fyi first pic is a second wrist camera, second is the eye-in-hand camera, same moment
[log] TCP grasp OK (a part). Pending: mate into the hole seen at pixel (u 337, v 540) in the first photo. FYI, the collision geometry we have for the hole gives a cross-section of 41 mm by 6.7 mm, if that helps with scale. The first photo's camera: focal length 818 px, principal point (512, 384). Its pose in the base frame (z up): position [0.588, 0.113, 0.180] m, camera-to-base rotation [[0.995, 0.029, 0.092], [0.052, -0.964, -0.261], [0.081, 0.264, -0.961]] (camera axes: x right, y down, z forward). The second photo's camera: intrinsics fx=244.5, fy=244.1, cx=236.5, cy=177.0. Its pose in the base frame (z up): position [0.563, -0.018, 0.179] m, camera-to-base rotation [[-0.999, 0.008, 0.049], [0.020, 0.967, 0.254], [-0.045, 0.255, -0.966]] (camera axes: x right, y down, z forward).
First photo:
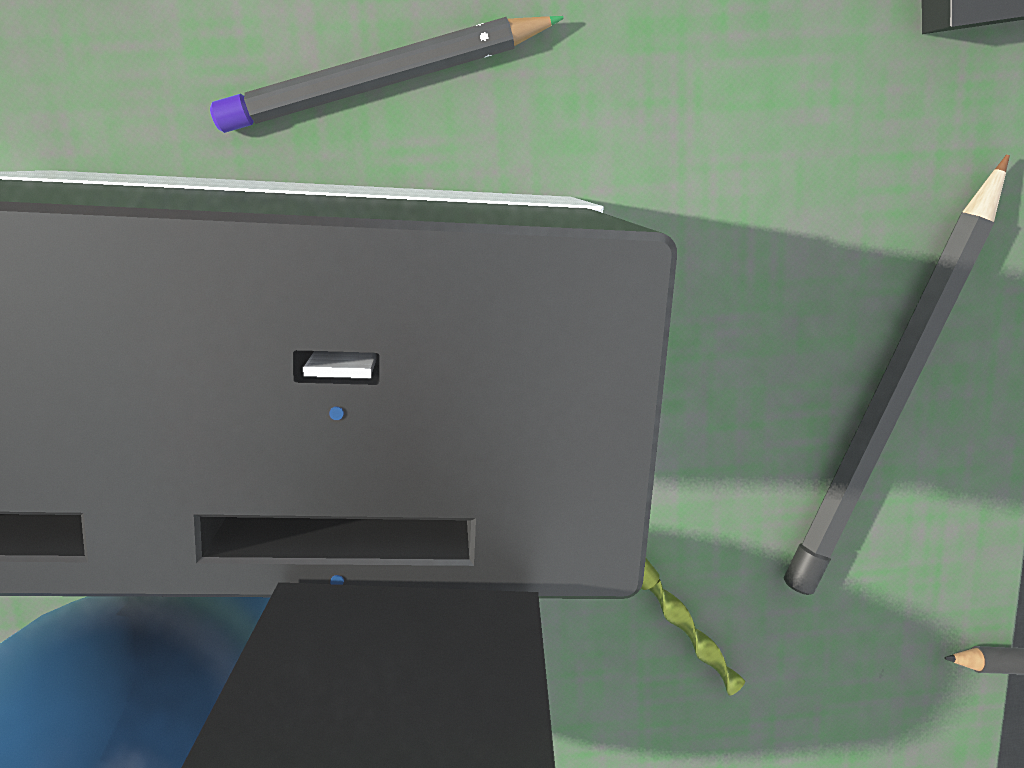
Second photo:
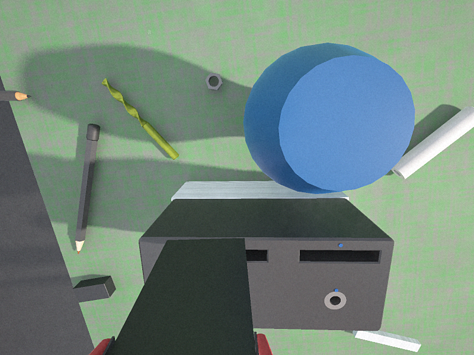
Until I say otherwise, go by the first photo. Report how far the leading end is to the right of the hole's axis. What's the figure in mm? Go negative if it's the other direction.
+12

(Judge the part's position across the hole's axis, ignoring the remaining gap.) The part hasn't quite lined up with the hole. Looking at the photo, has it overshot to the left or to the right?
It has overshot to the right.

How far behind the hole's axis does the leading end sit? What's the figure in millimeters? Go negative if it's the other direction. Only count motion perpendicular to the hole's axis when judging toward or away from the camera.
+7

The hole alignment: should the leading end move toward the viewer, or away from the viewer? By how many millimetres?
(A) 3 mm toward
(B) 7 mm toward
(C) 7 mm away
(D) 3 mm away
B

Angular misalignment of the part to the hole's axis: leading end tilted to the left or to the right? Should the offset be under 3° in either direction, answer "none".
right

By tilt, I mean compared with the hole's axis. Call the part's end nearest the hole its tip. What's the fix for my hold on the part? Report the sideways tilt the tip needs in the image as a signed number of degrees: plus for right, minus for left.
-4°
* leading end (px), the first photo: (408, 602)
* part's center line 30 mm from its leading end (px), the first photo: (382, 732)
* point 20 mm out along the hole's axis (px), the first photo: (318, 609)
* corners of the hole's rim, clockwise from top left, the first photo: (198, 518), (471, 522), (469, 561), (200, 559)
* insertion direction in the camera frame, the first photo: [-0.08, -0.26, 0.96]
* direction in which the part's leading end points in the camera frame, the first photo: [-0.02, -0.26, 0.97]
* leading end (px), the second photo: (206, 243)
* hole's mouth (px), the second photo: (228, 255)
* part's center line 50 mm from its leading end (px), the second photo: (189, 324)
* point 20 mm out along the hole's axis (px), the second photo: (225, 280)
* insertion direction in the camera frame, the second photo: [0.05, -0.26, 0.97]
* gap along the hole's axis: 3 mm
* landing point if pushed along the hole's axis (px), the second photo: (207, 240)
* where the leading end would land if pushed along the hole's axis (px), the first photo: (409, 593)

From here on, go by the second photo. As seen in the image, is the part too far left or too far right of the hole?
Too far left

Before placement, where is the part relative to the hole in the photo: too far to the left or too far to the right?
It's too far to the left.
